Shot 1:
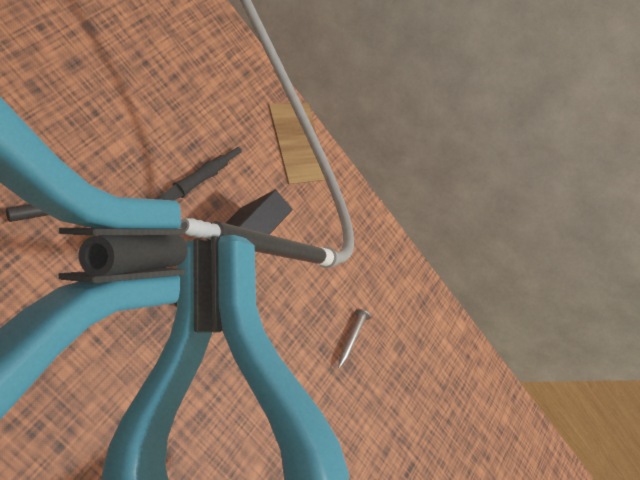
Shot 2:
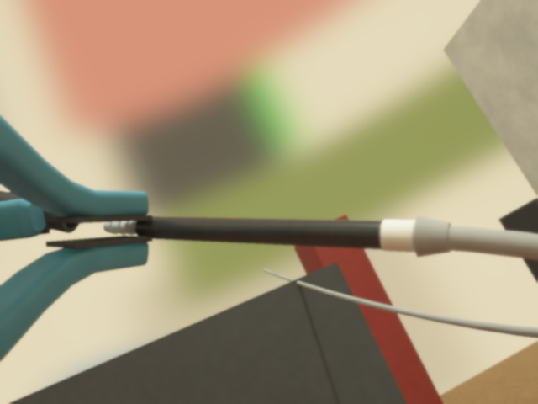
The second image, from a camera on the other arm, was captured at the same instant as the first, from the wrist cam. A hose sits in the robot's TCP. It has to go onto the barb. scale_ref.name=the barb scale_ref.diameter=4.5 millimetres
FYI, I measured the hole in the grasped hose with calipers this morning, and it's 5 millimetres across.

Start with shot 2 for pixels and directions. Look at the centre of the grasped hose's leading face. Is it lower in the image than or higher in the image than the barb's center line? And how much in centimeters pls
0.15 cm higher
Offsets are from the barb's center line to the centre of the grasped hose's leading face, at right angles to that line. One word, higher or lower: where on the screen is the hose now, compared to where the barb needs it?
higher
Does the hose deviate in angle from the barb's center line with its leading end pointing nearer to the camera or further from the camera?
further
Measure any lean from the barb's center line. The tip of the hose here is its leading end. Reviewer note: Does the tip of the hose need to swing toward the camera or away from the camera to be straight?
The tip needs to swing 10.1° toward the camera.
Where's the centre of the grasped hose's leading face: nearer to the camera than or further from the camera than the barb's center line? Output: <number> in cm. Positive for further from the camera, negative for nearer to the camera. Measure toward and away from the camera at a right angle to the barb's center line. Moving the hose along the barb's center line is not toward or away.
-0.72
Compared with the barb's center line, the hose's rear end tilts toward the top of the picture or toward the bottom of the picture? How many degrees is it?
9.2° up
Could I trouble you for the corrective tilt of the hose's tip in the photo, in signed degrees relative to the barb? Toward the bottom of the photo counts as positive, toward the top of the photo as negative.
-9.2°
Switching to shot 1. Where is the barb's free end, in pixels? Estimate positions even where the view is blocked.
(183, 225)
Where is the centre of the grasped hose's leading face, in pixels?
(173, 249)
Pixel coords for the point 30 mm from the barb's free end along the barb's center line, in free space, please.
(91, 204)
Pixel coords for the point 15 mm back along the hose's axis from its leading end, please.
(138, 252)
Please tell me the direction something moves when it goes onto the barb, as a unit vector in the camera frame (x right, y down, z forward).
[0.42, 0.12, 0.90]
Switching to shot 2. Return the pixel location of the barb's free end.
(108, 226)
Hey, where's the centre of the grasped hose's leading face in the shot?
(71, 219)
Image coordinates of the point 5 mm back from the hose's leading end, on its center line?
(57, 216)
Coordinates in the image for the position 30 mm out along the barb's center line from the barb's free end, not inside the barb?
(39, 224)
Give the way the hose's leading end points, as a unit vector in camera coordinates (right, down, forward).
[0.93, 0.17, -0.32]
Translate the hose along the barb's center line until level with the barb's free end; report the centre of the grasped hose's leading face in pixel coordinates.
(88, 220)
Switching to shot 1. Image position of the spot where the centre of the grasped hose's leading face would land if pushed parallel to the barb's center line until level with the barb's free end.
(190, 252)
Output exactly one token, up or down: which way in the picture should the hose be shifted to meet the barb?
up
